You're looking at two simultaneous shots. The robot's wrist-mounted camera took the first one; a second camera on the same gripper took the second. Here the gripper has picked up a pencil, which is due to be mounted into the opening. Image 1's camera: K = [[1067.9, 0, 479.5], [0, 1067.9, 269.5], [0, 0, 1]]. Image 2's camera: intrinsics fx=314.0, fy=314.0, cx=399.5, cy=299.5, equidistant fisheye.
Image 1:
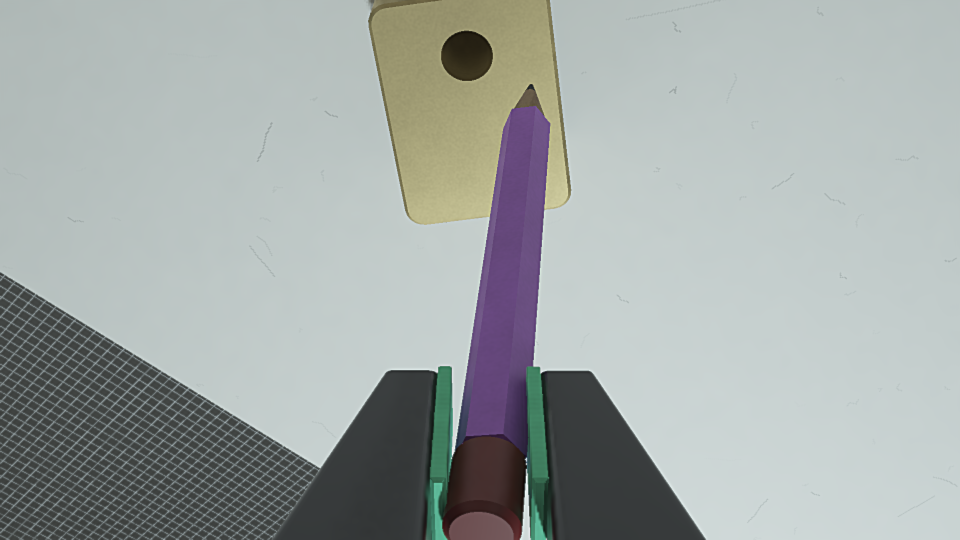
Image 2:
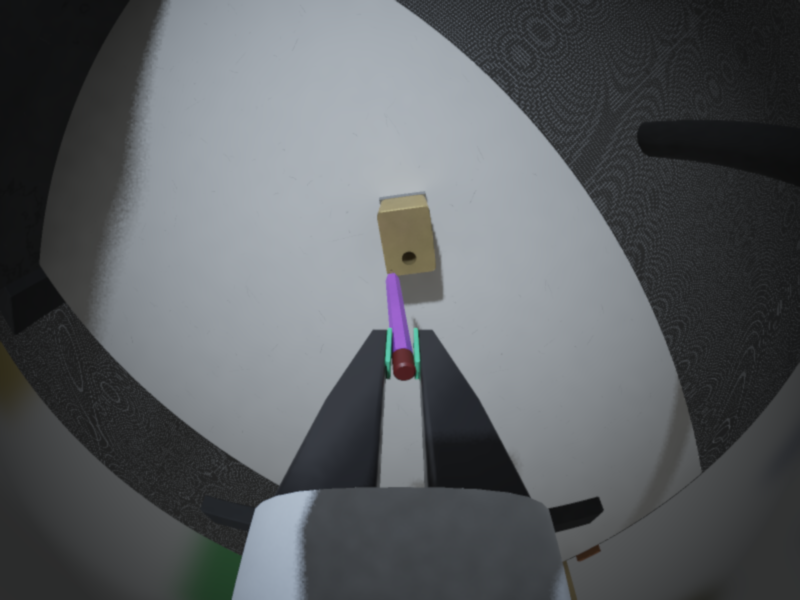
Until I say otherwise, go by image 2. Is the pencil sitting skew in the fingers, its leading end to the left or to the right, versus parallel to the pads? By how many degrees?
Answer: left, 4°
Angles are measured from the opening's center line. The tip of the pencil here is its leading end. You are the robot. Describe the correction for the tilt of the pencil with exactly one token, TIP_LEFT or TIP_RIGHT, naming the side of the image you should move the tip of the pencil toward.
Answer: TIP_RIGHT
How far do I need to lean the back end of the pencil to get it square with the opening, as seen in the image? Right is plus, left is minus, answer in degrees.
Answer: -4°
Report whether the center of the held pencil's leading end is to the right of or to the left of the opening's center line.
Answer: left
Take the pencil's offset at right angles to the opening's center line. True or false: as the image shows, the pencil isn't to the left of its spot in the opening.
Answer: False
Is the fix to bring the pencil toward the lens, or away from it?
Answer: Toward the lens, 1.1 mm.
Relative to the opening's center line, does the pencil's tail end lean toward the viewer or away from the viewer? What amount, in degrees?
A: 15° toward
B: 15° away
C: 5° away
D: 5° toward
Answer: D
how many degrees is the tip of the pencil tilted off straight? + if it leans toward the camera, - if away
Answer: -5°
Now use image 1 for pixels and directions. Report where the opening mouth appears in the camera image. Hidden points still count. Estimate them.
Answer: (466, 56)
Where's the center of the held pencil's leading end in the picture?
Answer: (531, 85)
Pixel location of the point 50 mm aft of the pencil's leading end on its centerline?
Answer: (518, 199)
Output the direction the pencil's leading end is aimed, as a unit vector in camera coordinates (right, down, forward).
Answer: [0.09, -0.56, 0.82]
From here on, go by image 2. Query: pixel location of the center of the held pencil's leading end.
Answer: (391, 270)
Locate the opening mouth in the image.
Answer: (409, 258)
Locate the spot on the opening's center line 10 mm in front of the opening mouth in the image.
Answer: (409, 262)
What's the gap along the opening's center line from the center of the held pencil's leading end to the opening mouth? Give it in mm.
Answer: 23.3 mm
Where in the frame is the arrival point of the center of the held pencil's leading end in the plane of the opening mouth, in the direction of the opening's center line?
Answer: (391, 259)
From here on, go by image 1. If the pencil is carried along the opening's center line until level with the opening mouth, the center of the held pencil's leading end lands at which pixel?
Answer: (527, 52)
